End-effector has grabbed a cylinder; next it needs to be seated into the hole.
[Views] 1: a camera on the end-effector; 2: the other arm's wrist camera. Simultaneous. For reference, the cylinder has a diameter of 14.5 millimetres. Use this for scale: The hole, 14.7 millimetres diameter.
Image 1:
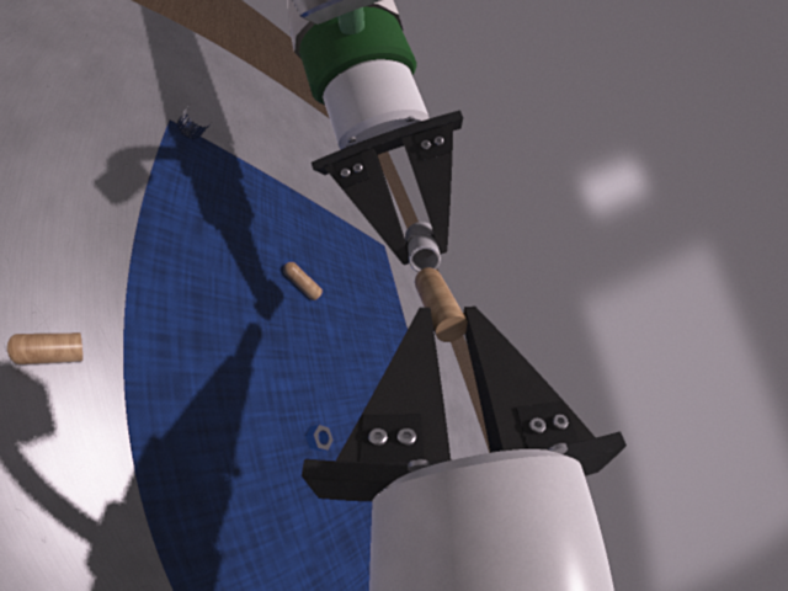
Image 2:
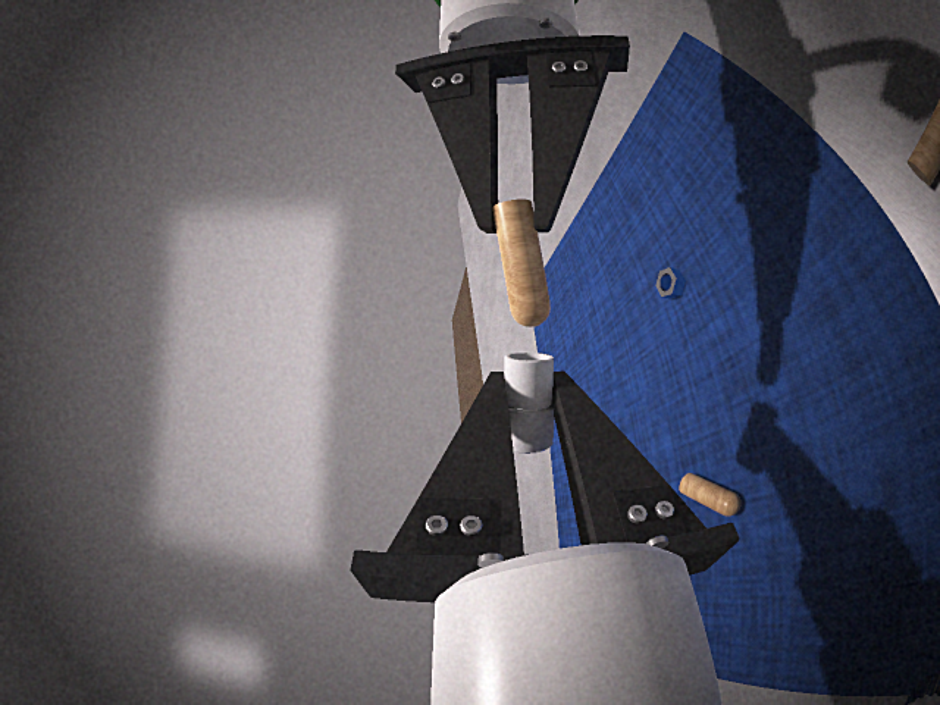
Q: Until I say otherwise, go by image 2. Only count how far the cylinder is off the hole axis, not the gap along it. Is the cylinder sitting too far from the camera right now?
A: Yes
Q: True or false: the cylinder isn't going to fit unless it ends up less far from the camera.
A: True
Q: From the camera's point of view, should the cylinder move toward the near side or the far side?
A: Toward the near side.
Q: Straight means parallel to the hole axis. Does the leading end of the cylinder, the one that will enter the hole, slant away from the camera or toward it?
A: toward
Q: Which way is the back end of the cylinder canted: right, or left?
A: It's canted left.
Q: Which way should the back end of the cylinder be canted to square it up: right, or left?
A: It should be canted right.
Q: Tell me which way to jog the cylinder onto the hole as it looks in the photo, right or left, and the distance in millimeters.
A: Left, 1.2 millimeters
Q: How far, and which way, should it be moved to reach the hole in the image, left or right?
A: 1.2 mm left
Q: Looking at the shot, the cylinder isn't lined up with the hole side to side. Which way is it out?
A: Right
